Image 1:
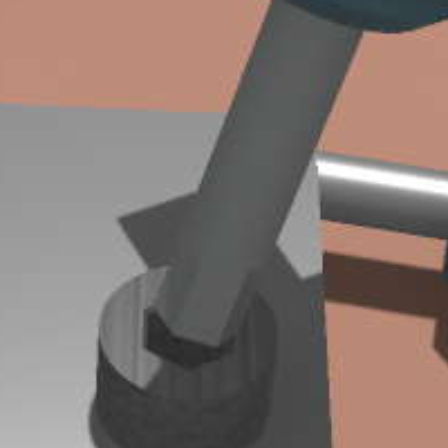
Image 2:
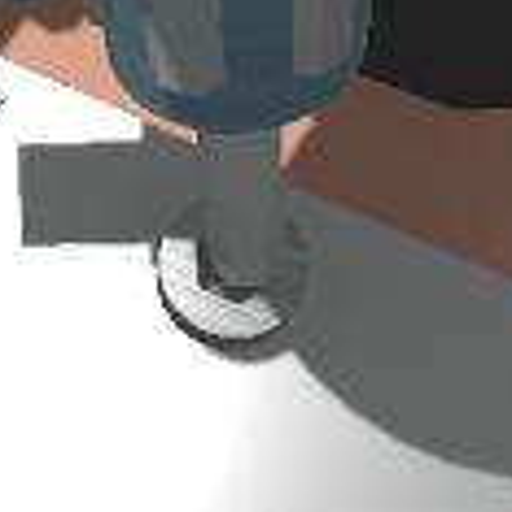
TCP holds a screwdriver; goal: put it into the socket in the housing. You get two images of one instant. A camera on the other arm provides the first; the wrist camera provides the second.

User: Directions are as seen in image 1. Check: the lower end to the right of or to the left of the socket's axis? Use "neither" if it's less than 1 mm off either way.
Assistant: neither
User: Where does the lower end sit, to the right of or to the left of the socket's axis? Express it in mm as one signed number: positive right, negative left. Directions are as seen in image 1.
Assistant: 0.5
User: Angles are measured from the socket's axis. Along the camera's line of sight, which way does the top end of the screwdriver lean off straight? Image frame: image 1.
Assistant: Away from the camera
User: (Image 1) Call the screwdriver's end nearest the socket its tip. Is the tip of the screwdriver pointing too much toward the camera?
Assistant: Yes
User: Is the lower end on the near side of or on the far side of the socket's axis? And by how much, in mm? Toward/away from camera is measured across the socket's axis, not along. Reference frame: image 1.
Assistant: 1.2 mm to the near side
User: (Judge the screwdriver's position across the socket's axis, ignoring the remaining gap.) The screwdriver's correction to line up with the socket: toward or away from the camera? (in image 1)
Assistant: Away
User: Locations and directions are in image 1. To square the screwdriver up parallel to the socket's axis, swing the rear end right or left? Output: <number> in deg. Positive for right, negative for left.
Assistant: -15
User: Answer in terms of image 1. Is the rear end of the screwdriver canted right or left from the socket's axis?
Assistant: Right
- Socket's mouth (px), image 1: (188, 330)
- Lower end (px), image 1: (194, 323)
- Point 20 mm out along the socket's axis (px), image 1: (200, 189)
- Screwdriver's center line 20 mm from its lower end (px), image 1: (260, 158)
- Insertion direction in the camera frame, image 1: [-0.06, 0.72, 0.69]
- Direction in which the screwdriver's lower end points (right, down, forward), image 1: [-0.32, 0.83, 0.46]
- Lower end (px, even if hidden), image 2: (246, 260)
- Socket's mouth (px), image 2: (234, 263)
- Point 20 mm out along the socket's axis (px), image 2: (249, 227)
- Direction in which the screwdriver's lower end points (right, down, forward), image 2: [0.16, 0.60, 0.79]
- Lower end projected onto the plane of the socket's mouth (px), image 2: (244, 264)
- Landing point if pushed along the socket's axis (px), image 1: (192, 339)
